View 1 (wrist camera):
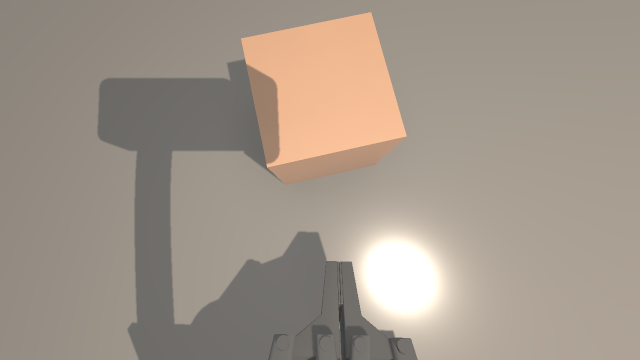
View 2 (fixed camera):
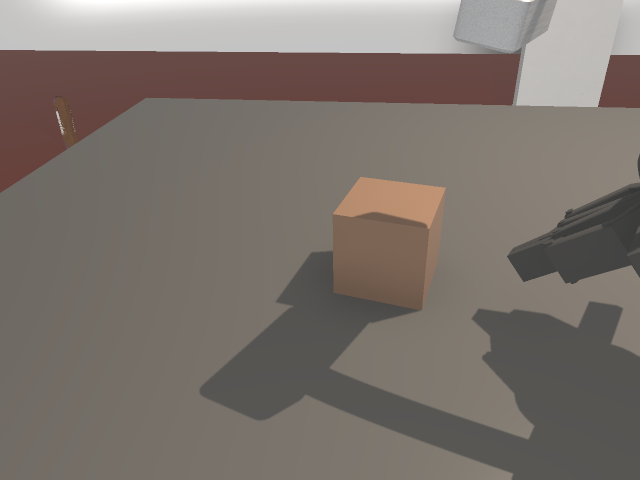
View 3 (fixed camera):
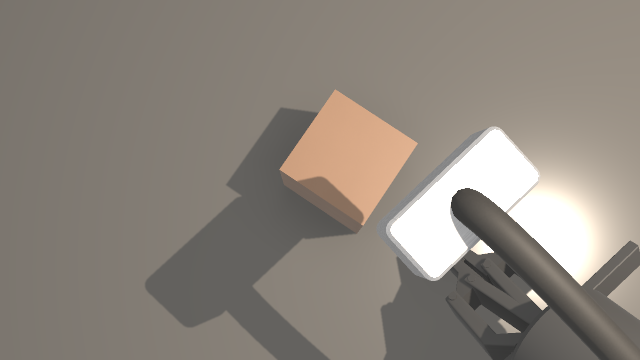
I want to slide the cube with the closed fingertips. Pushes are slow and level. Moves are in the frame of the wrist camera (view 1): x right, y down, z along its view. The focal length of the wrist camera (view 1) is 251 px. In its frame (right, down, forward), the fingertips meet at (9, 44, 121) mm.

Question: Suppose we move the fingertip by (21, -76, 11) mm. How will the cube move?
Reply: It slides, and turns counterclockwise by about 30° (seen from above).

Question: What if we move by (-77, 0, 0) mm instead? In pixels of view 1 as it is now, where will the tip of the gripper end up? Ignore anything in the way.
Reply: (178, 271)

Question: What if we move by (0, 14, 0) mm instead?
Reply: (337, 301)
